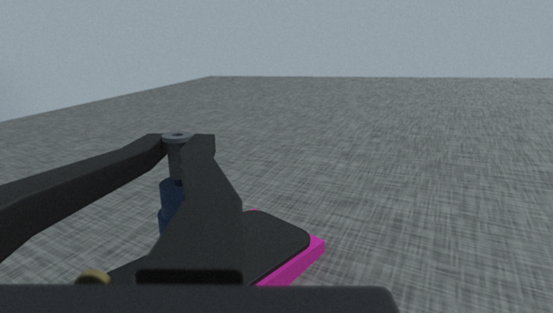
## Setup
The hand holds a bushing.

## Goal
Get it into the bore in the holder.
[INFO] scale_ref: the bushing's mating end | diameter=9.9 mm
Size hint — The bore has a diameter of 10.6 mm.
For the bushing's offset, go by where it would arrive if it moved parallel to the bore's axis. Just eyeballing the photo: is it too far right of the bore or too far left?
It's too far left.

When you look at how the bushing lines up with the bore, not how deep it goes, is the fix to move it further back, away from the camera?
No

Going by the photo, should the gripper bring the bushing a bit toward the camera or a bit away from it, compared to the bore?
A bit toward the camera, 4.4 mm.

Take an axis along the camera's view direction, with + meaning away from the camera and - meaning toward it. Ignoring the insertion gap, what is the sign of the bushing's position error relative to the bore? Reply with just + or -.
+
